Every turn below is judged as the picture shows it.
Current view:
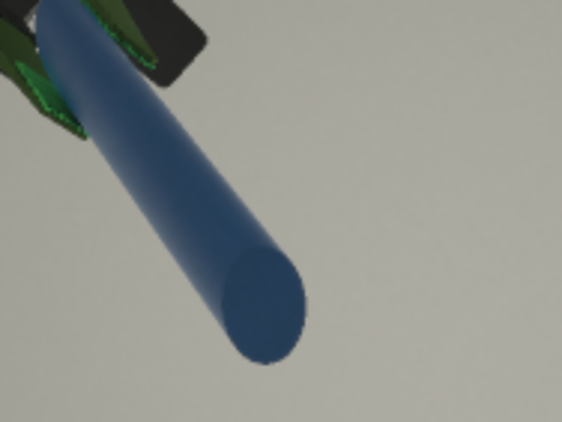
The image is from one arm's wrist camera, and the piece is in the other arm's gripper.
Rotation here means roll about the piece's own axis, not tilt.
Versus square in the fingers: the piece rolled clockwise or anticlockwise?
clockwise
